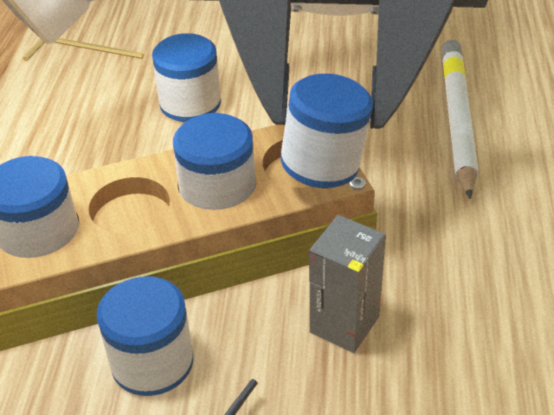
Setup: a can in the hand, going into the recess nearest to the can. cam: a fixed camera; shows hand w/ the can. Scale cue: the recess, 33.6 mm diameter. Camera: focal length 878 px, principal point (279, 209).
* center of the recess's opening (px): (301, 161)
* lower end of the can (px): (319, 166)
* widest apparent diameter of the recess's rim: 77 px
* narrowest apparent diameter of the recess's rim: 51 px
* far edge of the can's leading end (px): (318, 145)
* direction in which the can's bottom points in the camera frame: [-0.11, 0.75, 0.66]

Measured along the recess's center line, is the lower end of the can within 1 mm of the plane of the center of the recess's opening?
no
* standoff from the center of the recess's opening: 10.9 mm
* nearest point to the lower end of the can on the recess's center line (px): (301, 141)
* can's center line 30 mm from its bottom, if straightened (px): (319, 107)

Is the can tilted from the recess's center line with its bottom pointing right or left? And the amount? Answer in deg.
left, 8°

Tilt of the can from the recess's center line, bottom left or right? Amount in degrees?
left, 8°

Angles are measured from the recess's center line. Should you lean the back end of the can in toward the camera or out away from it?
toward

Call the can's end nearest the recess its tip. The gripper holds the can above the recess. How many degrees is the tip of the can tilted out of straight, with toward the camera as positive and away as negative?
+3°

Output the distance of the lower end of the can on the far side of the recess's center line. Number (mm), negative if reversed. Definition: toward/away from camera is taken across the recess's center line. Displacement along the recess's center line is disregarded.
-15.6
